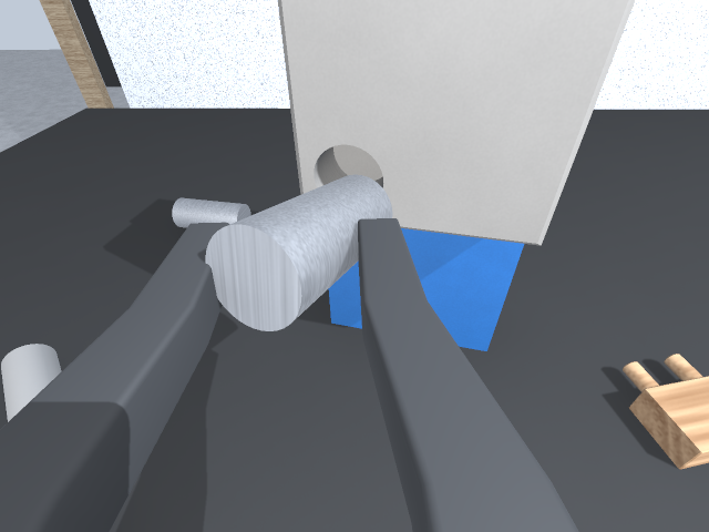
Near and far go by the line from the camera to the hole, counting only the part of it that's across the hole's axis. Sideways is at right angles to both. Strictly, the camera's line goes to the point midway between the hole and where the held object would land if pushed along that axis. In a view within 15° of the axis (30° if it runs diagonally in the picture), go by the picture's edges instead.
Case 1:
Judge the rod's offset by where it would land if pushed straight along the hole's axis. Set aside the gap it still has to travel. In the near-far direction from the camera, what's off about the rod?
It's too far from the camera.
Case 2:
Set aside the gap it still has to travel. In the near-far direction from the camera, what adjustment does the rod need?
Move it nearer the camera.
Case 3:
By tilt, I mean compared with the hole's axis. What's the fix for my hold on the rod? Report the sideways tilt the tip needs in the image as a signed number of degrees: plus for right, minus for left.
-15°
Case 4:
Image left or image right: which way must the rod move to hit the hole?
Image left
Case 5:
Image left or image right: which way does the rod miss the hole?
Image right
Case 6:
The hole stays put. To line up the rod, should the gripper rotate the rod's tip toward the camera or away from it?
Rotate the tip 9° toward the camera.
